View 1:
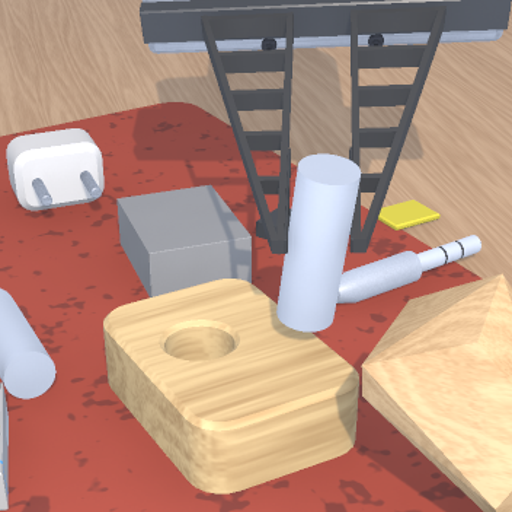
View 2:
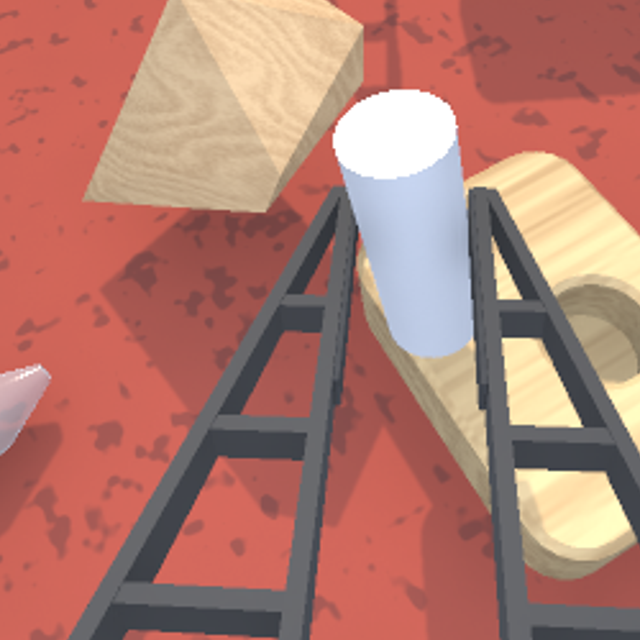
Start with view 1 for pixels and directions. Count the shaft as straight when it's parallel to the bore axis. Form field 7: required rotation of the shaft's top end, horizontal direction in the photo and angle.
Left, 6.2°

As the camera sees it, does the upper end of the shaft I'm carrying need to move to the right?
No

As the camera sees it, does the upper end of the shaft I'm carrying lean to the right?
Yes

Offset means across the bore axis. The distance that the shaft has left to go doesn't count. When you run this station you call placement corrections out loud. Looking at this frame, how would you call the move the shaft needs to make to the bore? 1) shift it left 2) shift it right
1

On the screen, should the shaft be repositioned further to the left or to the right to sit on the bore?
It should be repositioned further to the left.

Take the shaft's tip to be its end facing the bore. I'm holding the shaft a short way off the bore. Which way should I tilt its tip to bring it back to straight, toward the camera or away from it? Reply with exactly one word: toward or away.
toward

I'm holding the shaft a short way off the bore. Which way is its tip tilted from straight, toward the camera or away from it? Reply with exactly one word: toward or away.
away
